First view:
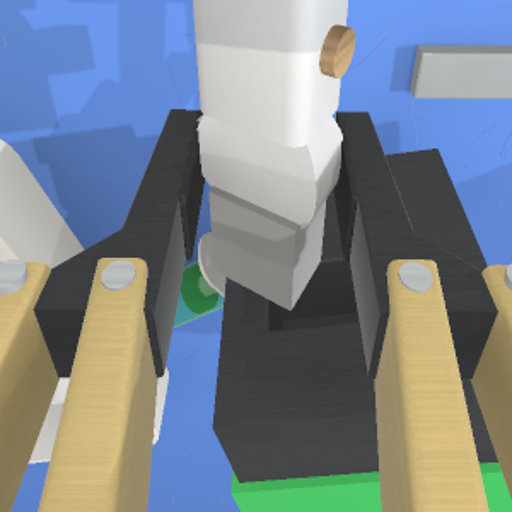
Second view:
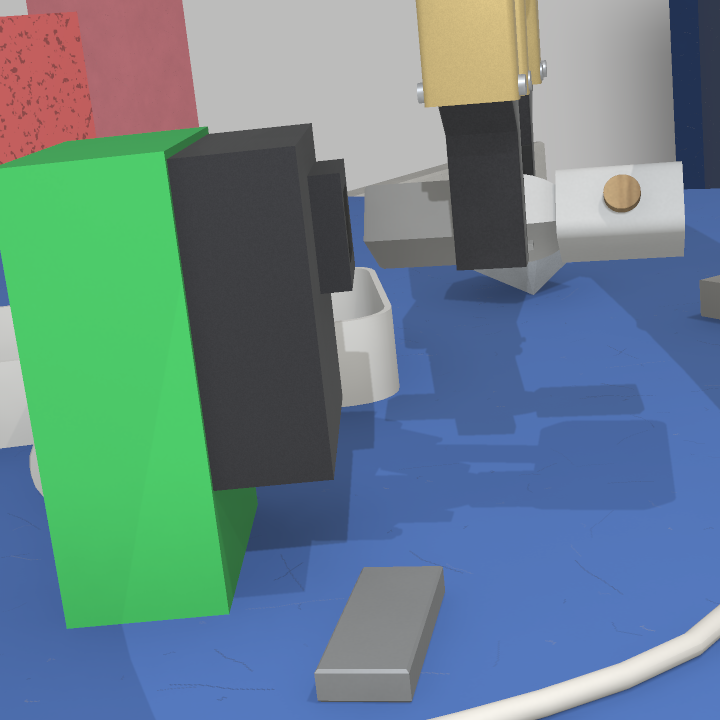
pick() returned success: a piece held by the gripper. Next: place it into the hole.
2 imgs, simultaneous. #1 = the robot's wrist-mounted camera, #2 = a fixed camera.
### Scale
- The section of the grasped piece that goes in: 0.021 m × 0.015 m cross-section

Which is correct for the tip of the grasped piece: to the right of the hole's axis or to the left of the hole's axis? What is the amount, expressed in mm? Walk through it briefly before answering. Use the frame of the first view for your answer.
Tip at [267, 267], hole at [313, 291]
Gap along the axis ≈ 5.7 mm
Pushed straight in, it lands at [272, 282]
Its miss has a component of 38.5 px to the left
Scale that way ≈ 4.11 px/mm
Offset = 38.5 / 4.11 = 9.4 mm
Answer: Left, 9.4 mm

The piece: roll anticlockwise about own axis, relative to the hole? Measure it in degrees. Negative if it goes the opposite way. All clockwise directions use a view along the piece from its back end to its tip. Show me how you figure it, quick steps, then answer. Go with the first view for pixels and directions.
Across its tip, its midline runs from [233, 250] to [304, 286]
Matched to the hole, that would run from [226, 267] to [309, 268]
So it's rolled about 30° clockwise
Answer: -30

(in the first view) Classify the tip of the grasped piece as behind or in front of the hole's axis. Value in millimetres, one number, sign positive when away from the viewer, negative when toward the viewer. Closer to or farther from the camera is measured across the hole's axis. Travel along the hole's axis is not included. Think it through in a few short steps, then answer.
The first view: tip at [267, 267], hole at [313, 291]
The second view: tip at [372, 228], hole at [347, 222]
Let g be the gap along the axis, d the offset away from the first view's camera, and s the offset to the right in the first view
s ≈ -9.4 mm
In the first view it looks 7.3 mm out along the axis: 0.57 g + 0.82 d + 0.05 s = 7.3
In the second view it looks 6.2 mm out along the axis: 1.0 g + 0.01 d - 0.04 s = 6.2
Solving: g = 5.8 mm, d = 5.5 mm
Answer: 5.5

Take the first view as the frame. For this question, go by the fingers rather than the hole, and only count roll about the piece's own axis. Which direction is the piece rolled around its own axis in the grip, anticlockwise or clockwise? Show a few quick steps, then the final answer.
Across its tip, its midline runs from [233, 250] to [304, 286]
Square in the fingers, that would run from [226, 267] to [309, 268]
So it's rolled about 30° clockwise
Answer: Clockwise
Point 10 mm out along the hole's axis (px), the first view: [308, 265]
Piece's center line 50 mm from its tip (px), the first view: [270, 96]
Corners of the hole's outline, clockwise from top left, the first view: [268, 267], [355, 257], [365, 319], [268, 329]
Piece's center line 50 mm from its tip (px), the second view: [567, 216]
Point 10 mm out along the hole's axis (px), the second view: [387, 218]
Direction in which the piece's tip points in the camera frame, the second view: [-0.98, 0.04, 0.22]
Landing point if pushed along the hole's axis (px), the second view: [350, 230]

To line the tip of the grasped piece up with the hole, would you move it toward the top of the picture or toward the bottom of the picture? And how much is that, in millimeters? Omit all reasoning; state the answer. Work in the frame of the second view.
Up, 2.2 mm

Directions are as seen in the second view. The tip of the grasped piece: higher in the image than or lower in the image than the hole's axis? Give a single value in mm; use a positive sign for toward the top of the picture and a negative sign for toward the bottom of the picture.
-2.2
